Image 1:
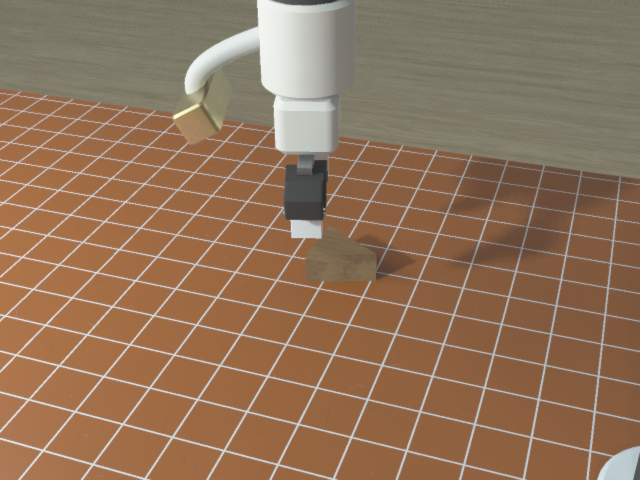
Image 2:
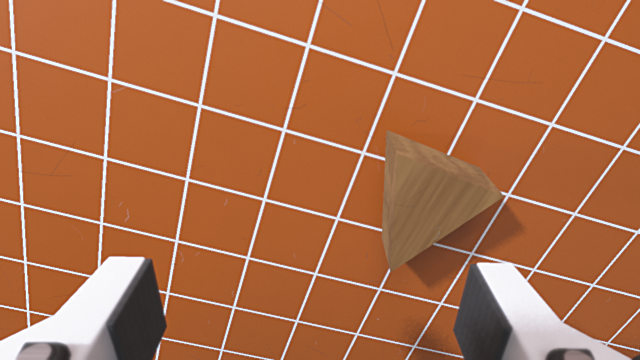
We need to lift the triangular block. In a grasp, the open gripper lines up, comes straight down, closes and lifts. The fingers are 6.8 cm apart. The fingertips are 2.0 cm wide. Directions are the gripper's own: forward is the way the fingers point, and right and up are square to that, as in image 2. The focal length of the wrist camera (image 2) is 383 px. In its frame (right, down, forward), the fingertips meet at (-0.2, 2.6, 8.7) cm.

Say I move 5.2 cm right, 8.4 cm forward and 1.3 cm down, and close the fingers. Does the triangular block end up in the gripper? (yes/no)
yes

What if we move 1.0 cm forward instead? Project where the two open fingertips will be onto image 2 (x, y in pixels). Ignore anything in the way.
(175, 264) and (447, 268)

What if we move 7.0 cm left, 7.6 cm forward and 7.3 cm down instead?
(97, 290) and (238, 292)
